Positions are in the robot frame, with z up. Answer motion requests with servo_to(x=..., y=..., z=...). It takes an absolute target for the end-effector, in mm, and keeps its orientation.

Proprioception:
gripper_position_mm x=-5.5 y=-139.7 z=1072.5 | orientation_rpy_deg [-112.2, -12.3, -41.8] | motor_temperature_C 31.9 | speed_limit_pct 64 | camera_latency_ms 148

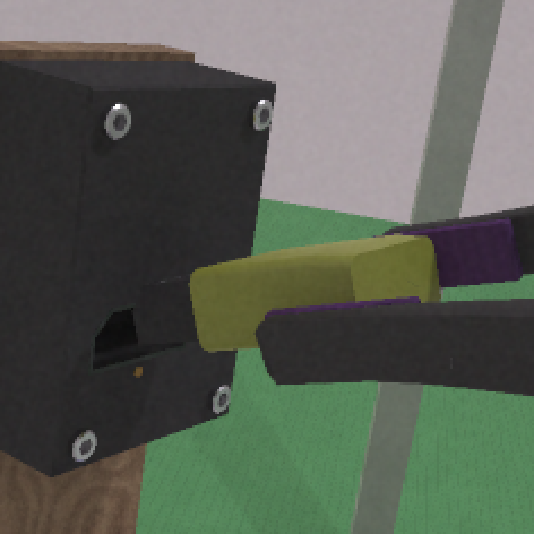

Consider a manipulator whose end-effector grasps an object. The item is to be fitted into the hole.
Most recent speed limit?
64%
